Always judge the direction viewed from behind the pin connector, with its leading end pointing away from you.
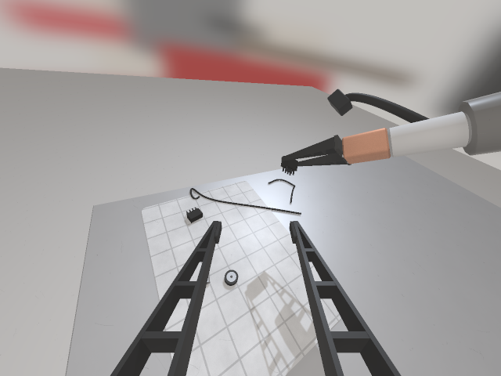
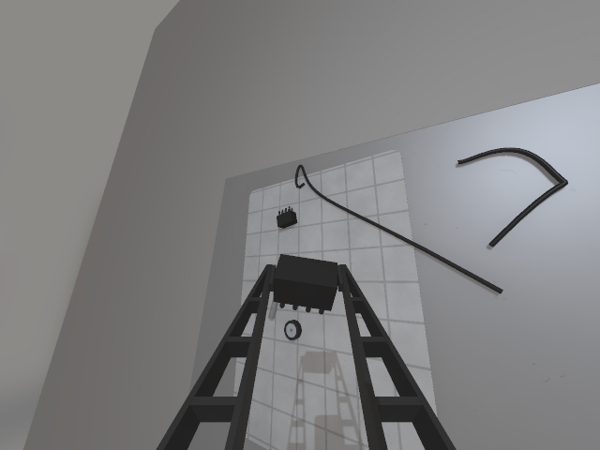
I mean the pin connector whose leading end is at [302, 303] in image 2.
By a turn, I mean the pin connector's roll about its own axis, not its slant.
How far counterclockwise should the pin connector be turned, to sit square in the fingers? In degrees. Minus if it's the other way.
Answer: 7
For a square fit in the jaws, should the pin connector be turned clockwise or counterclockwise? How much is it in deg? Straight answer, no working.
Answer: counterclockwise, 7°
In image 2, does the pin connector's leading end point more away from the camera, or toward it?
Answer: away
